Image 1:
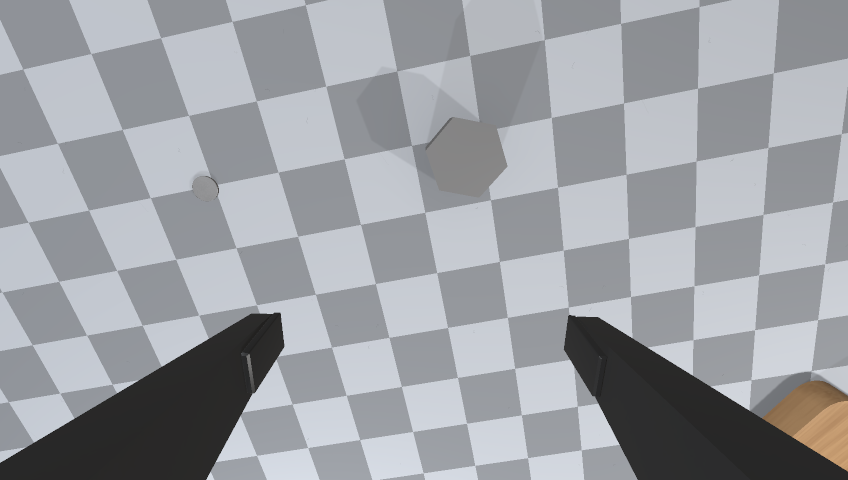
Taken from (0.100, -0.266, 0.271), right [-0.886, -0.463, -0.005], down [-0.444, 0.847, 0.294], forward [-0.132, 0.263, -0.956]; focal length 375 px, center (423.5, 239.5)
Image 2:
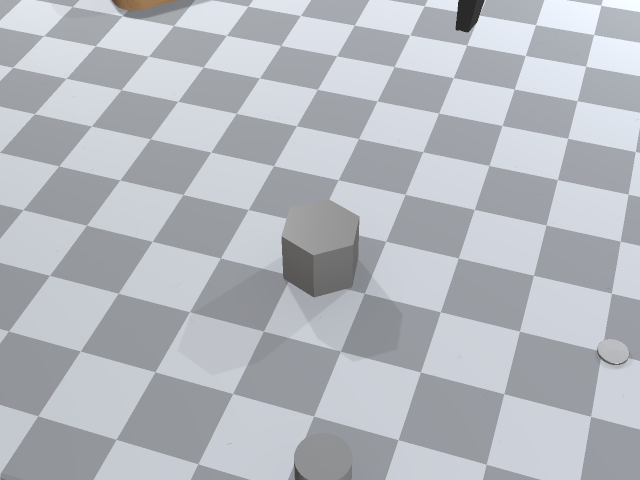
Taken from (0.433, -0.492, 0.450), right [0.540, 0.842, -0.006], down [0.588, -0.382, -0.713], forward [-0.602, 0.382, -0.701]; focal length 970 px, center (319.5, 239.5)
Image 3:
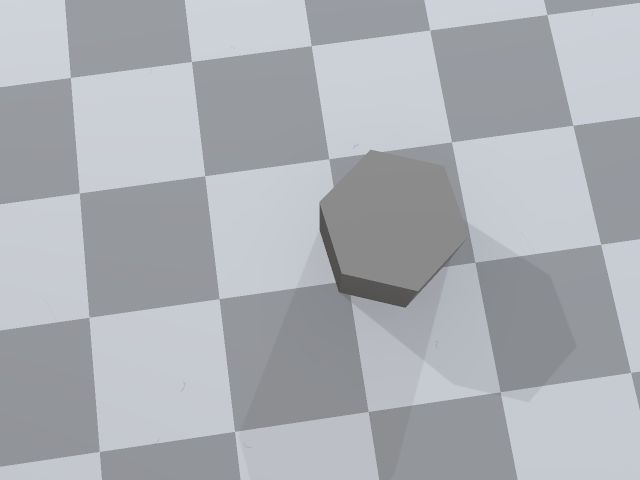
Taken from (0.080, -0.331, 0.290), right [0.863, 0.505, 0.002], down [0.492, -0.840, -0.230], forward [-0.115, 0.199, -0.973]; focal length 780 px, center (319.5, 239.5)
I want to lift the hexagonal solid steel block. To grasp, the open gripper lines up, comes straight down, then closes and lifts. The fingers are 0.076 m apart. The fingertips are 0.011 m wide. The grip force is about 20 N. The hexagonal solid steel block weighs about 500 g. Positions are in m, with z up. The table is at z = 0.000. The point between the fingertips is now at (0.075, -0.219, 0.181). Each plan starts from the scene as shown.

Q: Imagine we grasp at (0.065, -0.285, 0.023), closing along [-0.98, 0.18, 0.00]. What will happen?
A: It slips out as the fingers close.

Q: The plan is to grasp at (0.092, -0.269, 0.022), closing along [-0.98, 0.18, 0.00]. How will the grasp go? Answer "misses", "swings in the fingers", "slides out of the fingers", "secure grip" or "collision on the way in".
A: collision on the way in

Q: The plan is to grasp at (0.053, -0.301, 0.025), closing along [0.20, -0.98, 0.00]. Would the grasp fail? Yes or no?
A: Yes

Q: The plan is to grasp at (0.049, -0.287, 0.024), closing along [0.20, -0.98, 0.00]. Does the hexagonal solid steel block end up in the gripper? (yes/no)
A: no

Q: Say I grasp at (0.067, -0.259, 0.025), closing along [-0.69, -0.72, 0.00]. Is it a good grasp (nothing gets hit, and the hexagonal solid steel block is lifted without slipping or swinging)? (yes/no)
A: yes

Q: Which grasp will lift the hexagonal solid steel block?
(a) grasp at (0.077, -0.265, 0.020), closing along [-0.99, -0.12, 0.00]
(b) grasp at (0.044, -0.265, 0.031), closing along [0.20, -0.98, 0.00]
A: (a)

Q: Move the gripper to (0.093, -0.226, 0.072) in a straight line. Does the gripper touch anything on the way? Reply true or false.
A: false

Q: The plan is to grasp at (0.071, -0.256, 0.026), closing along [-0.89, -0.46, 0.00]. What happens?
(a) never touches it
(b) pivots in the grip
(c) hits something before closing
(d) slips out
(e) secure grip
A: e

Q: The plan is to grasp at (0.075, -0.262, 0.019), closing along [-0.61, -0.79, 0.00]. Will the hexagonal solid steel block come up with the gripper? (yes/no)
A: yes

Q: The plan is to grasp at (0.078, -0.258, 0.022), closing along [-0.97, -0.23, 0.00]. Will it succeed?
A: Yes

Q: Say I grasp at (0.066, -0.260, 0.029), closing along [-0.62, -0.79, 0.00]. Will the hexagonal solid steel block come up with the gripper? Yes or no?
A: Yes
